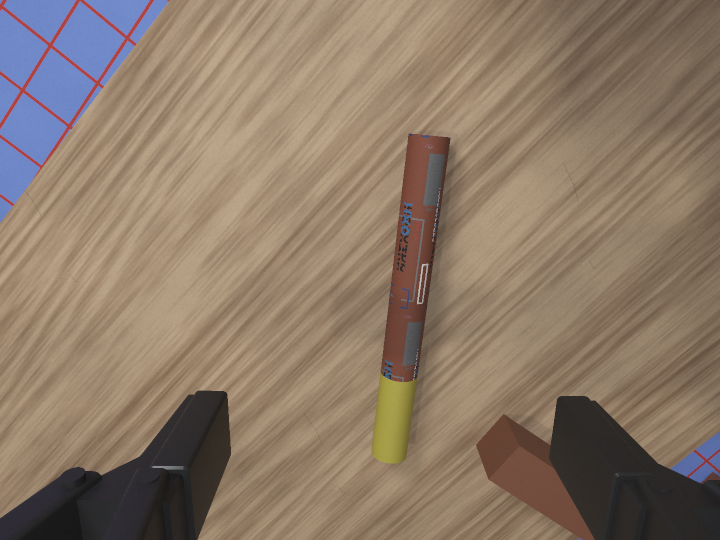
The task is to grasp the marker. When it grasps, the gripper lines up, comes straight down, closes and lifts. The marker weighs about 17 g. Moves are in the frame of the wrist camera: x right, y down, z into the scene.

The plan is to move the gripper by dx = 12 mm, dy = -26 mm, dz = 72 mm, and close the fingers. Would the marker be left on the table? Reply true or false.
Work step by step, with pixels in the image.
Open fingertips: (301, 309) and (514, 313)
Their height above the table: 7 mm
Way in: clear.
The fingers overlap it by 10 mm from their tips.
Width at the pads: 16 mm
Once gripped, the pads press on it head-on.
Weight: about 17 g
Center of mass: (407, 308), 2 mm horizontally from the middle of where it's gripped
The pads can hold that.
Answer: false
